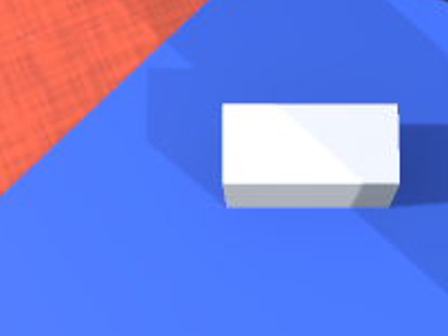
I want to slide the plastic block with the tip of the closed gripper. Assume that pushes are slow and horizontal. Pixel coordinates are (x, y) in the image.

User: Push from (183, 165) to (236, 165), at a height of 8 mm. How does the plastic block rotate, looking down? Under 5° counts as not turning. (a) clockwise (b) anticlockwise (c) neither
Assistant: c
